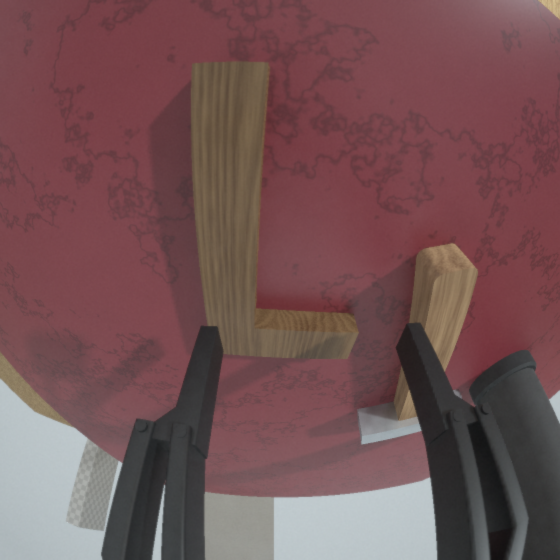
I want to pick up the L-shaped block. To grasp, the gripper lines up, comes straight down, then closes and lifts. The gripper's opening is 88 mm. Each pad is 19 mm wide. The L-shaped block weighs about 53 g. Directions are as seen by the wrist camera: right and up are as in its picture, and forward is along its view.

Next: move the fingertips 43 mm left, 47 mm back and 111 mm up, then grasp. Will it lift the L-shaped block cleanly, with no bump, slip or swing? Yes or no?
Yes

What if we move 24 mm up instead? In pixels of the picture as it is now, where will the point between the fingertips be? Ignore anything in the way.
[314, 288]

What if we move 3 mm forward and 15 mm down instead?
[312, 367]

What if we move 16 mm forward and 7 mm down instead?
[310, 346]

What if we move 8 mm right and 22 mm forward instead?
[323, 331]

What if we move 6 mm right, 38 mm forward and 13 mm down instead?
[315, 347]

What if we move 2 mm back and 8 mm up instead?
[315, 323]

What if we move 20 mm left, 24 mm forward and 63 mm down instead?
[273, 428]
